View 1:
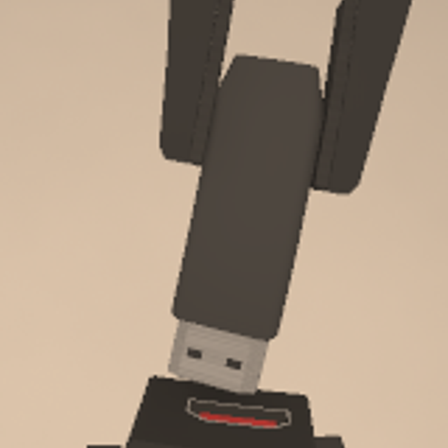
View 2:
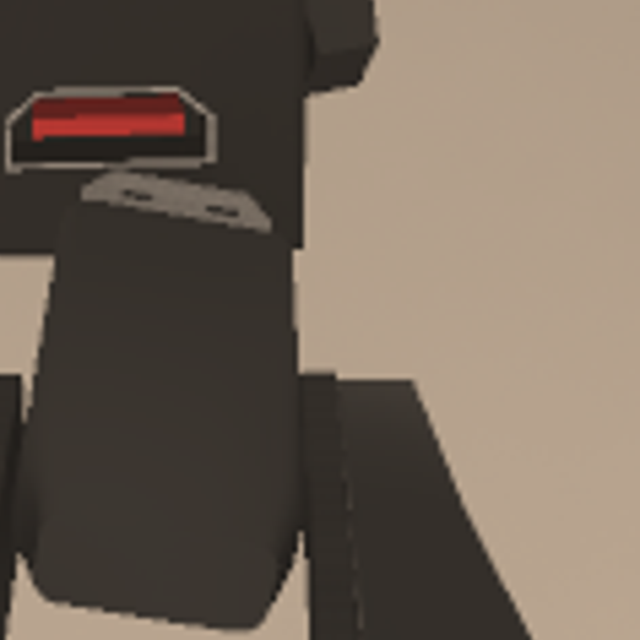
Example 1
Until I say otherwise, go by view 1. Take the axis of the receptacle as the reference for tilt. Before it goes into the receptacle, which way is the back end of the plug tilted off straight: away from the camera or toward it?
The back end is tilted 10° away from the camera.

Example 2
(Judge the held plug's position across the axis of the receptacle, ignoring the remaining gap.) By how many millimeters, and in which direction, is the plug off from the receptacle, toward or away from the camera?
6 mm away from the camera

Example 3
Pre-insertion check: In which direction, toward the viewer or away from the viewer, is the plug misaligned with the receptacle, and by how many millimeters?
Away from the viewer, 6 mm

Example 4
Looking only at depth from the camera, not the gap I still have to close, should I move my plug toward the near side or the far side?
Toward the near side.

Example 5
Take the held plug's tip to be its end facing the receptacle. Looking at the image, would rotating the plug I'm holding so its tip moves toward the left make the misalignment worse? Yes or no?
Yes

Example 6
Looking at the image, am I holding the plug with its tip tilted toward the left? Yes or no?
Yes

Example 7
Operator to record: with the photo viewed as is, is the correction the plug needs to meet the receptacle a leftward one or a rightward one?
Rightward
